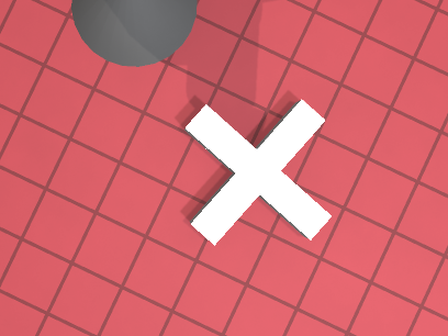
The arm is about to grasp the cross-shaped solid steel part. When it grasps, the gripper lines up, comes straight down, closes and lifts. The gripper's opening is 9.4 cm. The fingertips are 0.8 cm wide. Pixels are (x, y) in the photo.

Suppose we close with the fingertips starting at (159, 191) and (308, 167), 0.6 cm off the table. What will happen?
It's held firmly, and lifts cleanly.
